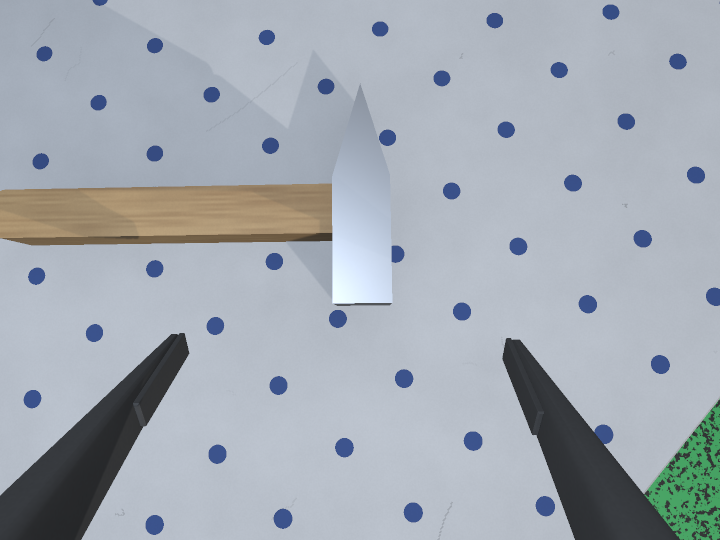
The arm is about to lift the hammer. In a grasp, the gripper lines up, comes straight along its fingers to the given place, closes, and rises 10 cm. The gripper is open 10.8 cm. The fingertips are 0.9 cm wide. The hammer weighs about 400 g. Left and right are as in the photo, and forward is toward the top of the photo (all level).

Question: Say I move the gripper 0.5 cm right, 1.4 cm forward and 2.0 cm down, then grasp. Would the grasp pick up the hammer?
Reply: No

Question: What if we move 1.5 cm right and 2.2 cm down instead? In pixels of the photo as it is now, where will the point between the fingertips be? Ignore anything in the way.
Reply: (386, 342)
